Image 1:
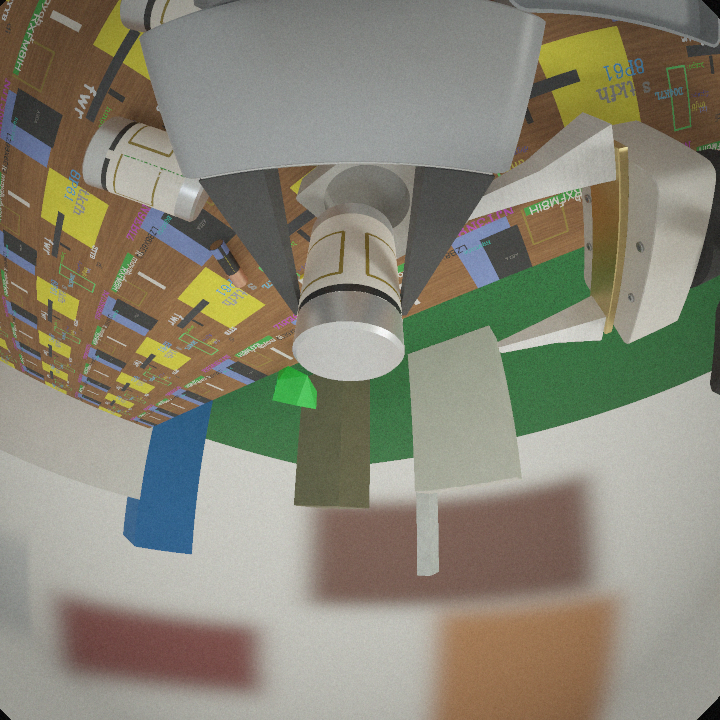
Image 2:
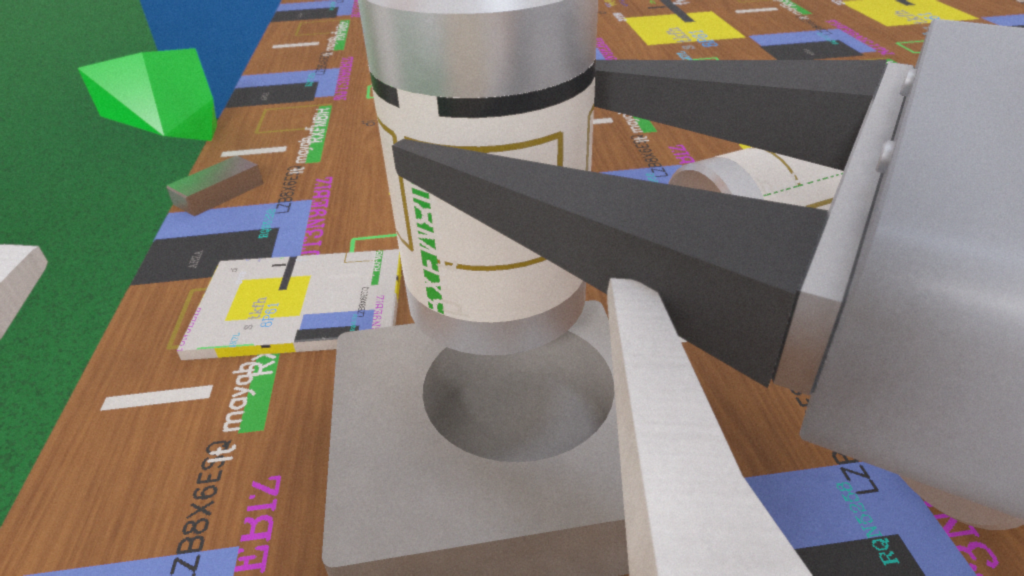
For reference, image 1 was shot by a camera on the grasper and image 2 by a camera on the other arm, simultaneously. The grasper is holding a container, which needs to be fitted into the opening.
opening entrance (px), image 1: (367, 202)
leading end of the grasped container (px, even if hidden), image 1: (352, 234)
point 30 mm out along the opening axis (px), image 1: (367, 229)
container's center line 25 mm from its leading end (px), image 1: (351, 261)
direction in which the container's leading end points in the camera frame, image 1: [0.02, -0.87, 0.50]
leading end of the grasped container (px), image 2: (497, 299)
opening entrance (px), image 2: (518, 383)
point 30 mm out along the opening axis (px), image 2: (514, 304)
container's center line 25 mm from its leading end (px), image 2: (493, 226)
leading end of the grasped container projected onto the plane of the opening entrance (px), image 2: (500, 352)
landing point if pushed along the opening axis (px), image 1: (353, 216)
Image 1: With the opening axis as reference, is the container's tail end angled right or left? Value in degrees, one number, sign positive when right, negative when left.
0
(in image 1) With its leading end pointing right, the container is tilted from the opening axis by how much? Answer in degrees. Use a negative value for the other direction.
0
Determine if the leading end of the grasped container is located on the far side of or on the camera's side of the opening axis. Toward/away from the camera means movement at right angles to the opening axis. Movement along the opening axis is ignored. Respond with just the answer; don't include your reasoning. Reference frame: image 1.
far side
